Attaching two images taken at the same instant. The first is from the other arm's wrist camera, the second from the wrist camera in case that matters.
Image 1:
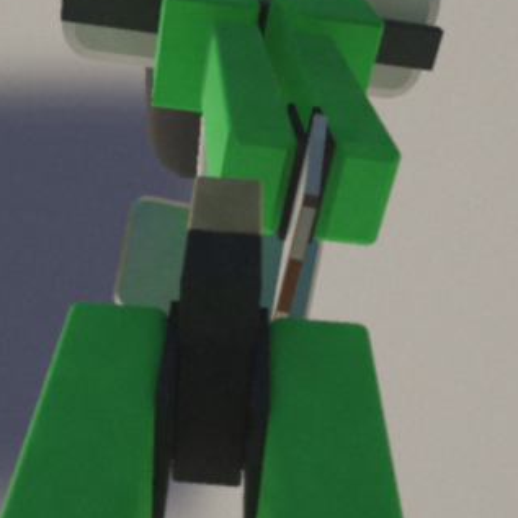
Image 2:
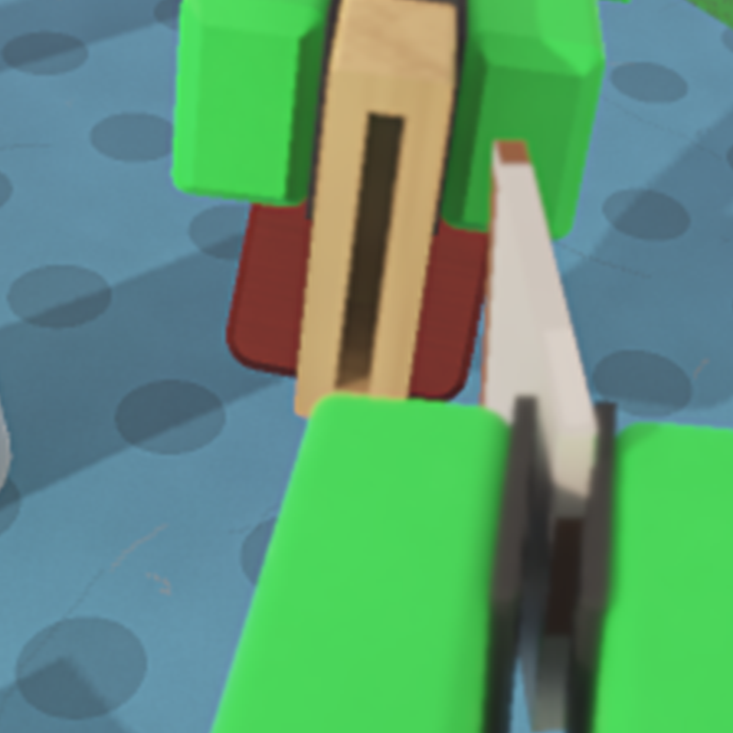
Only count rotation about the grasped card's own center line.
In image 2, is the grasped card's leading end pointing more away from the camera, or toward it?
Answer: away
